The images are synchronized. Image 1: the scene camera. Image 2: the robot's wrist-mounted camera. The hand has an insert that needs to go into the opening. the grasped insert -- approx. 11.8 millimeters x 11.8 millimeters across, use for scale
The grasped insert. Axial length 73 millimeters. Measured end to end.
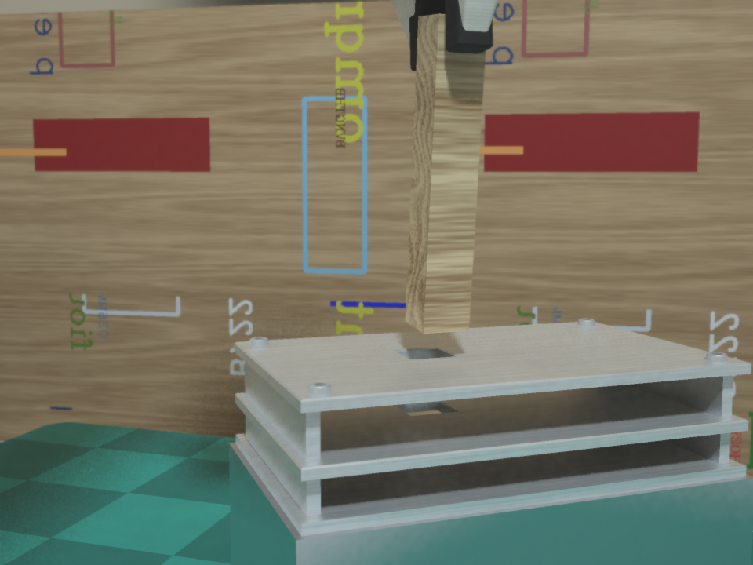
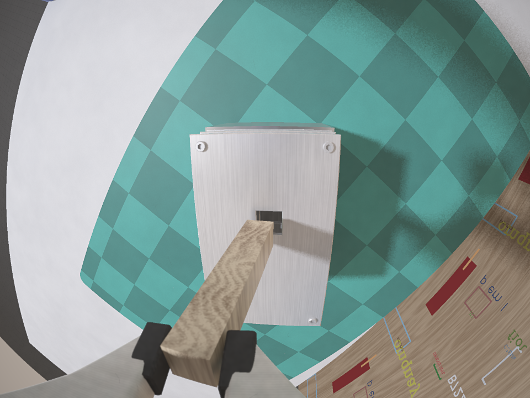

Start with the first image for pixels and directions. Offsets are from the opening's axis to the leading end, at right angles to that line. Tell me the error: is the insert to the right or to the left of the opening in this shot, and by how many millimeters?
To the right, 2.6 millimeters
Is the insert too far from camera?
No
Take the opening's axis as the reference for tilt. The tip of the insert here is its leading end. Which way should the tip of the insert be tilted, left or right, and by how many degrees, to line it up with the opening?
Right, 2 degrees
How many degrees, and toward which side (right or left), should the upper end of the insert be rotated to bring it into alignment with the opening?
2° to the left
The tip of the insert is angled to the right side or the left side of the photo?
It is angled to the left side.
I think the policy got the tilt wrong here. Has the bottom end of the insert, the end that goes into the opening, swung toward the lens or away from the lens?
away
